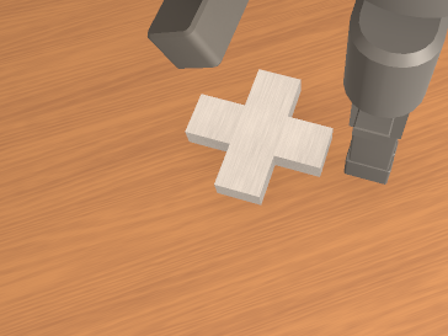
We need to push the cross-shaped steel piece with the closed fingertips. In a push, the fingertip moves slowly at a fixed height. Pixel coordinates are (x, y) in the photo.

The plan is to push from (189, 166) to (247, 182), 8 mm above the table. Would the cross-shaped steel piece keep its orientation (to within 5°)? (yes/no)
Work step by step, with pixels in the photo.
In the photo, it goes mostly right.
The center of mass is at (259, 135).
The push's line passes below the center of mass.
Pushing right, below the center of mass, turns it counterclockwise.
Answer: no
